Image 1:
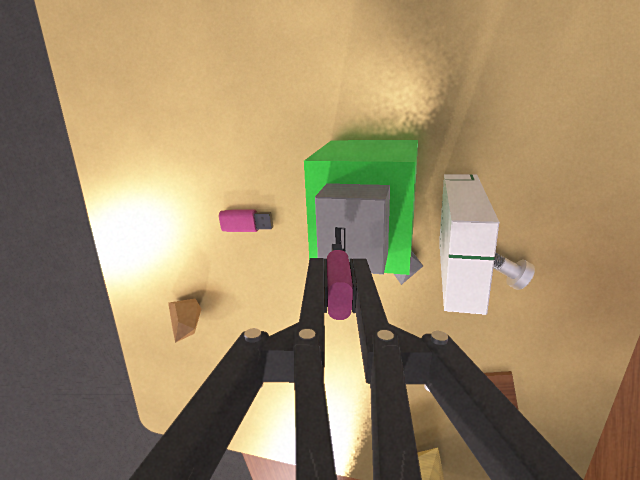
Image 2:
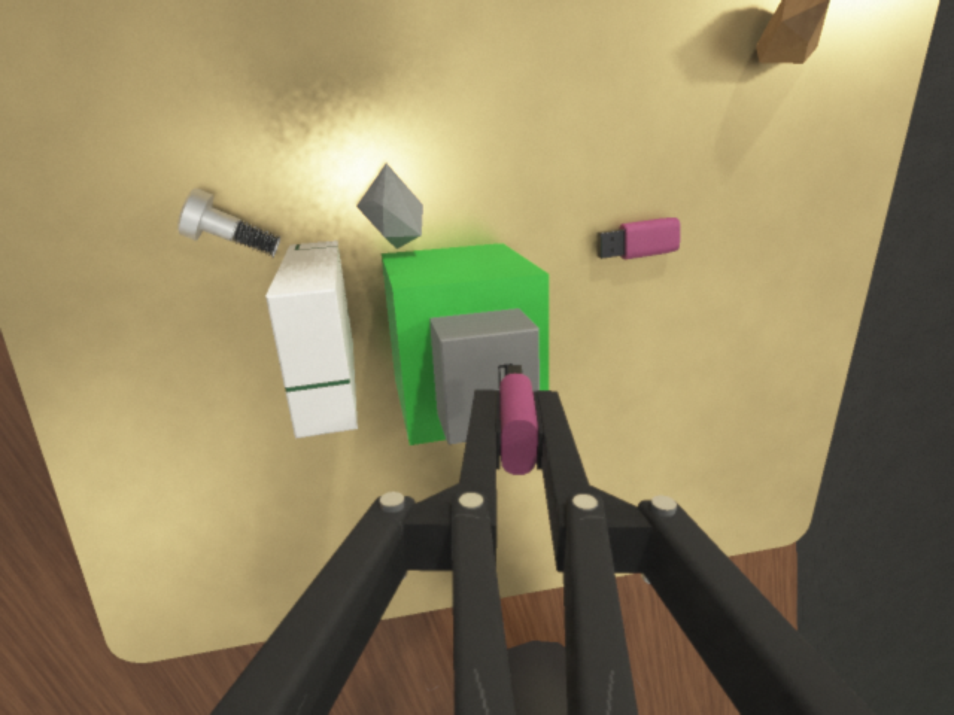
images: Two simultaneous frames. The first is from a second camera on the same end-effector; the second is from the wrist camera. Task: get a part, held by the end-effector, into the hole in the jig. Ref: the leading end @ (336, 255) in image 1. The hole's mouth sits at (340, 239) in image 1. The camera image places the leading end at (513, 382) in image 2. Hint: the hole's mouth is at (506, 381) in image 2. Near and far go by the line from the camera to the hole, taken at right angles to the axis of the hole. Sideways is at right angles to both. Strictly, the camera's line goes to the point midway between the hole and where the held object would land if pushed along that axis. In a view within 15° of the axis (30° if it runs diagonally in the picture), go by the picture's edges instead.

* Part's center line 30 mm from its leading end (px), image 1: (339, 288)
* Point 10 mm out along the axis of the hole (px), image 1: (336, 248)
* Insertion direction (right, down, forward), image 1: [0.24, -0.39, 0.89]
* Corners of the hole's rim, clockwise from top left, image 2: (498, 365), (512, 363), (513, 397), (499, 399)
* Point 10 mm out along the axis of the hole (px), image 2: (514, 394)
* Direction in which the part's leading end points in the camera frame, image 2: [0.00, -0.38, 0.92]
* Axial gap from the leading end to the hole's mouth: 9.6 mm
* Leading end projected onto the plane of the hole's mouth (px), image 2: (505, 370)
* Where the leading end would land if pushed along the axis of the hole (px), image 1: (340, 247)
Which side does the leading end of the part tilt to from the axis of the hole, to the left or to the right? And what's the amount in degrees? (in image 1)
Left, 12°
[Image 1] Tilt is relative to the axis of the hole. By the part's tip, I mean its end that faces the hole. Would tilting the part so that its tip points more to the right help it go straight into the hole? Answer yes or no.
yes
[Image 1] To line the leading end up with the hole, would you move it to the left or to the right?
Left
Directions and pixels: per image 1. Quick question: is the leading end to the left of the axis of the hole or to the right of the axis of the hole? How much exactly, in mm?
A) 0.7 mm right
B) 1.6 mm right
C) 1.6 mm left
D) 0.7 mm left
B
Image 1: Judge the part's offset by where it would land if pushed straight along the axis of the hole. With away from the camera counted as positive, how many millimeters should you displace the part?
-3.6 mm
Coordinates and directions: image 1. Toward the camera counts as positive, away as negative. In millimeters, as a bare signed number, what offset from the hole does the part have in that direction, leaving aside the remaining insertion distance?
-3.6
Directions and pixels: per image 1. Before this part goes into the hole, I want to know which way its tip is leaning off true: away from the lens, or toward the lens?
Away from the lens
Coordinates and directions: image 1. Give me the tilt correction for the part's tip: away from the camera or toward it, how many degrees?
Toward the camera, 6°
